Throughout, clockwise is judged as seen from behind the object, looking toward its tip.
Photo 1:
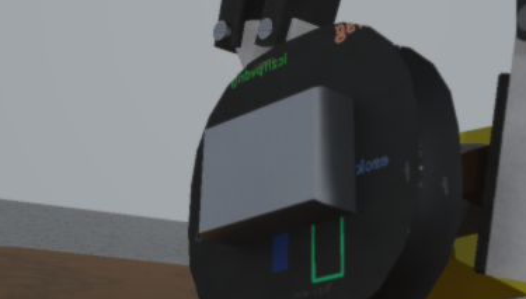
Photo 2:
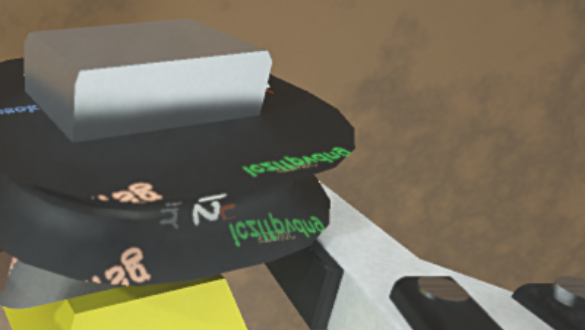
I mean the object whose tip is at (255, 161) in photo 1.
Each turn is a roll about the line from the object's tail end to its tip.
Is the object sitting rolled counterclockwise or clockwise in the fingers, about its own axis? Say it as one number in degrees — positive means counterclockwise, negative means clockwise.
-18.2
